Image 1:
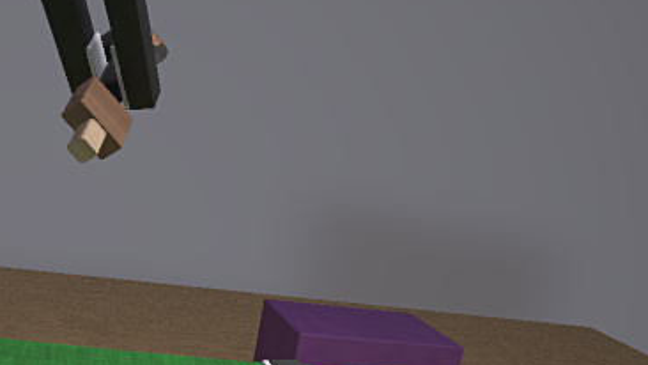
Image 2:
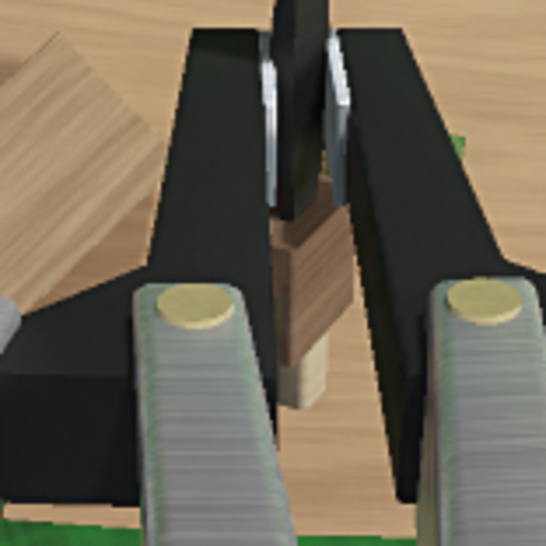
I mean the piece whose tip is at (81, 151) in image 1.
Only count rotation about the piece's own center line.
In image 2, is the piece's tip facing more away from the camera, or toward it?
away
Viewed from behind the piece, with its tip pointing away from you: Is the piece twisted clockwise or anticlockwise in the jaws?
clockwise
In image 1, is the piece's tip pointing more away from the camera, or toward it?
toward
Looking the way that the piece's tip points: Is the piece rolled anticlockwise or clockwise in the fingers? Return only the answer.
clockwise
